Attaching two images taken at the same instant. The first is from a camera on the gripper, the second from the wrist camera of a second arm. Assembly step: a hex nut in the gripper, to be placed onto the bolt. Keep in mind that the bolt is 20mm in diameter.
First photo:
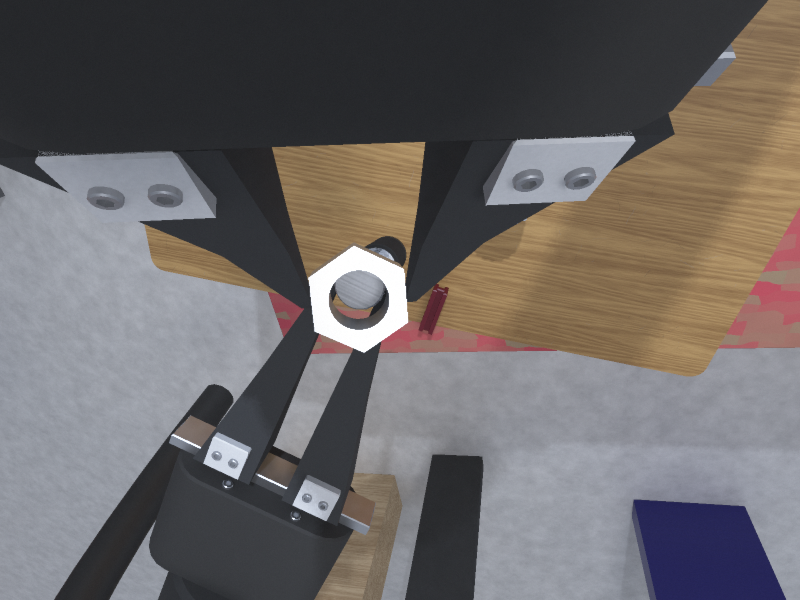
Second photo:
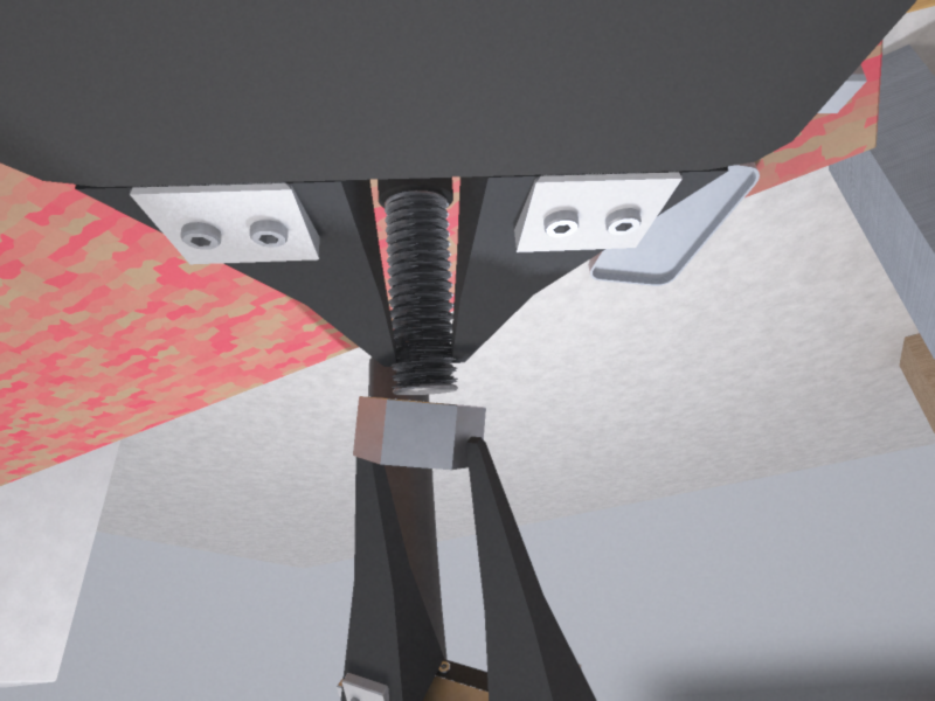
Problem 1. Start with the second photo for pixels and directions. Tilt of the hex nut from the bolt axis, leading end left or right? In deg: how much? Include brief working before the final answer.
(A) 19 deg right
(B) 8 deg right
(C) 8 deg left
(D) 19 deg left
Leading end at (423, 401)
10 mm back along its center line: (419, 436)
If it were straight, that would be at (424, 436)
The difference has a component of 5.0 px left
At about 3.49 px/mm, that's 5.0 / 3.49 = 1.4 mm
Its back end leans asin(1.4 / 10) = 8° that way, so its leading end points right
Answer: B
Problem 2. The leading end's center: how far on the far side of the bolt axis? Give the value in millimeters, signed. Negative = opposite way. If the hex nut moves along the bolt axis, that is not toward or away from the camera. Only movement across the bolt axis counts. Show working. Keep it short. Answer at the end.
The second photo: leading end at (423, 401), bolt at (425, 392)
The first photo: leading end at (358, 291), bolt at (359, 285)
Let g be the gap along the axis, d the offset away from the second photo's camera, and s the offset to the right in the second photo
s ≈ -0.9 mm
In the second photo it looks 2.6 mm out along the axis: 1.0 g + 0.07 d = 2.6
In the first photo it looks 2.0 mm out along the axis: 0.21 g - 0.93 d + 0.29 s = 2.0
Solving: g = 2.7 mm, d = -1.8 mm
Answer: -1.8
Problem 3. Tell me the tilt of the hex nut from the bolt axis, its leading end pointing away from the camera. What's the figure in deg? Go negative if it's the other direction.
-3
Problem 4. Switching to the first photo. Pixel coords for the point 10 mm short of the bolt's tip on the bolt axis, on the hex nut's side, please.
(355, 289)
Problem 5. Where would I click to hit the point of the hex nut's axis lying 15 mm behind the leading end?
(359, 299)
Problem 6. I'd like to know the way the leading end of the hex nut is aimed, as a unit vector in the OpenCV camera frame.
[-0.09, -0.19, 0.98]
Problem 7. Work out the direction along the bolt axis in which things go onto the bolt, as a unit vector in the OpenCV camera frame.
[0.06, -0.18, 0.98]
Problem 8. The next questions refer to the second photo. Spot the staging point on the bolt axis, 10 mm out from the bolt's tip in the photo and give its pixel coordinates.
(427, 426)
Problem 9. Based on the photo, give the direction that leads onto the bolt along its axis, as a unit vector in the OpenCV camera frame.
[-0.06, -0.99, 0.14]
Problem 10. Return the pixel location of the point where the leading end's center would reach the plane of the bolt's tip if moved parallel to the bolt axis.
(422, 392)
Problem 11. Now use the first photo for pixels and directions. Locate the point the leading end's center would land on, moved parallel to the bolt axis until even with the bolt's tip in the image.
(359, 290)
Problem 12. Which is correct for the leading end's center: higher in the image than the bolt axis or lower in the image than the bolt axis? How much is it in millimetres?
lower, 2.1 mm
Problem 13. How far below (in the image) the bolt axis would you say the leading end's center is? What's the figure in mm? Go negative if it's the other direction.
+2.1
